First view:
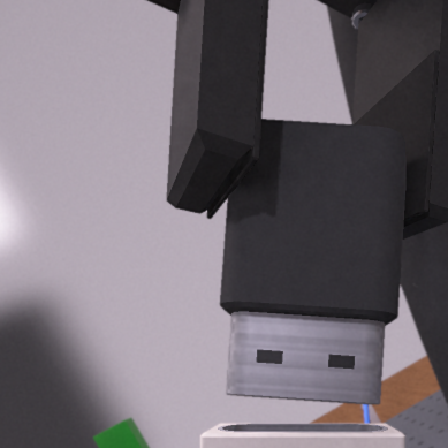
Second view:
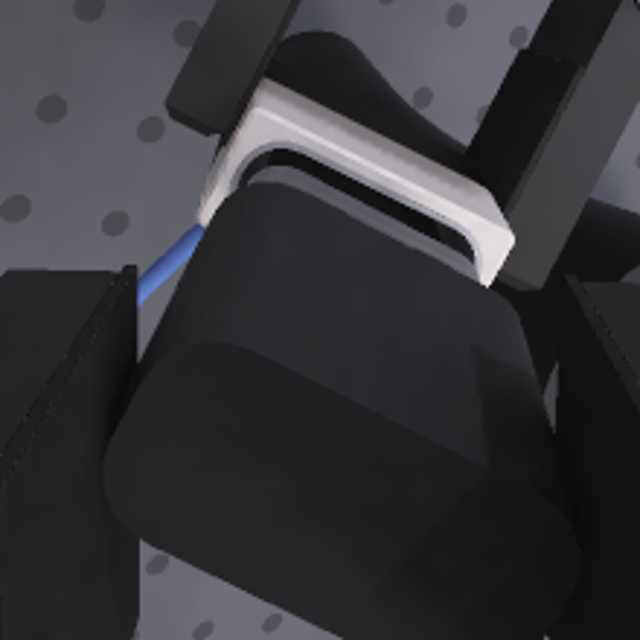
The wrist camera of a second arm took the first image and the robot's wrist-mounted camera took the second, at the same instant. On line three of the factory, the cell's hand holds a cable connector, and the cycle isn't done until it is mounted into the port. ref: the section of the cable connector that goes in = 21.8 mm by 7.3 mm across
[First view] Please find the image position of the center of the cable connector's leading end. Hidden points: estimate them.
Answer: [302, 399]
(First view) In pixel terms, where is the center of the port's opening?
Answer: [302, 427]
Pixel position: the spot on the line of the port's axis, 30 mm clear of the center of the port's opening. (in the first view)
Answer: [302, 216]
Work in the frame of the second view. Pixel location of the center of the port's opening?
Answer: [356, 230]
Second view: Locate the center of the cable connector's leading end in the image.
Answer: [359, 246]
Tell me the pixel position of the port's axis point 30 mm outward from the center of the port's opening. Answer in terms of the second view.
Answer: [380, 411]
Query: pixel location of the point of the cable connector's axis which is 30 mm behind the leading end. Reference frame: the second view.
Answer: [346, 446]
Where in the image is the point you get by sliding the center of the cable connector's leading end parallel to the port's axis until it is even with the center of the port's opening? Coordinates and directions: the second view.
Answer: [357, 230]
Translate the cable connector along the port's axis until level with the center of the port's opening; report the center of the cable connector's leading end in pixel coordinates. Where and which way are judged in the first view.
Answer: [302, 427]
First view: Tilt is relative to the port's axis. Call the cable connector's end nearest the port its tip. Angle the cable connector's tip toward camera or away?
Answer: away
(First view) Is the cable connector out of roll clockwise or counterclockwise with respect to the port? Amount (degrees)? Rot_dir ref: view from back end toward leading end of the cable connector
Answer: 0 degrees
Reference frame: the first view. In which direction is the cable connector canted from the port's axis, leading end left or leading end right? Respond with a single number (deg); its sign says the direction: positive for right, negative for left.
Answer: -4
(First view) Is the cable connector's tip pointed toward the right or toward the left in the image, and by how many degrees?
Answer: Toward the left, 4°
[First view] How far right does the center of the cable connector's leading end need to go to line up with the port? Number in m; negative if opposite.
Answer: 0.0000
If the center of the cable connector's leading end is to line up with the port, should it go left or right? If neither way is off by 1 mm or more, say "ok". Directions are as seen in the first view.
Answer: ok
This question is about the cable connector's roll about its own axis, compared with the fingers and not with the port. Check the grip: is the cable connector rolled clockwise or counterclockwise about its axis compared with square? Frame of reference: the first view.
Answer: Clockwise
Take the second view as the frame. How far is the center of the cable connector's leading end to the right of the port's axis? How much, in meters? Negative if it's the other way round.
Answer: 0.0000
